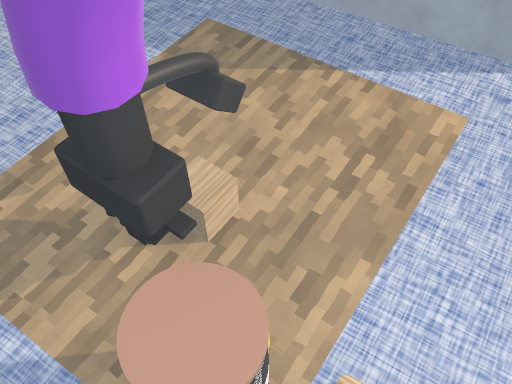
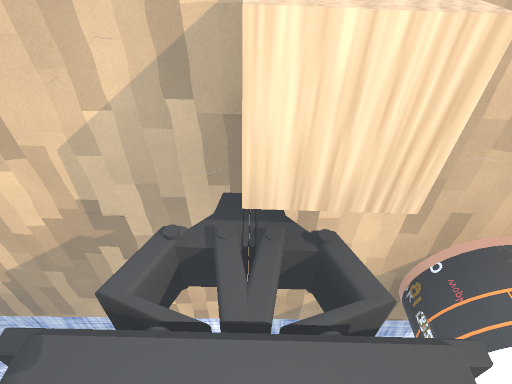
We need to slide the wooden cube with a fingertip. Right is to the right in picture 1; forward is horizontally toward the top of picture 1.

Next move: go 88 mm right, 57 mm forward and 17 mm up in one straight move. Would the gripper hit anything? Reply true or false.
true
